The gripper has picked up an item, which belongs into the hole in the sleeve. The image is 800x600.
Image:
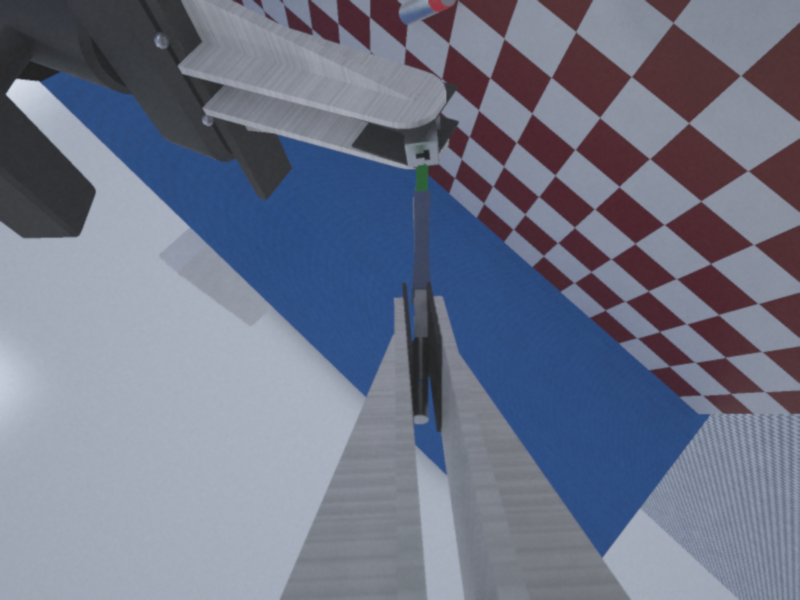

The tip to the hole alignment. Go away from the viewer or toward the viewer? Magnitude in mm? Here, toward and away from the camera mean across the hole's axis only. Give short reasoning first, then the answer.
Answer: Tip at (422, 165), hole at (422, 155)
Gap along the axis ≈ 2.8 mm
Pushed straight in, it lands at (421, 158)
Its miss has a component of 3.3 px away from the viewer
Scale that way ≈ 2.37 px/mm
Offset = 3.3 / 2.37 = 1.4 mm
=> 1.4 mm toward
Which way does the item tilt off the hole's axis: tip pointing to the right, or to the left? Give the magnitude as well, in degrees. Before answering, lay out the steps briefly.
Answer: Tip at (422, 165)
50 mm back along its center line: (420, 313)
If it were straight, that would be at (434, 312)
The difference has a component of 13.4 px to the left
At about 3.91 px/mm, that's 13.4 / 3.91 = 3.4 mm
Its back end leans asin(3.4 / 50) = 4° that way, so its tip points to the right
=> 4° right
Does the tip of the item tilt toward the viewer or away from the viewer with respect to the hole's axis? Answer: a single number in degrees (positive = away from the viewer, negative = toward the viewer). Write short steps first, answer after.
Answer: If it were straight, the item would be seen about 47° from end-on
It's seen about 47° from end-on
Its back end leans 47 - 47 = 0°
=> 0
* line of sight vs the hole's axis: 46°
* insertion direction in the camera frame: [-0.04, -0.88, 0.48]
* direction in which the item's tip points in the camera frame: [0.03, -0.88, 0.48]
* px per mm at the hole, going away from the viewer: 2.4
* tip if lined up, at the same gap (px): (423, 162)
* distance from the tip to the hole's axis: 1.5 mm
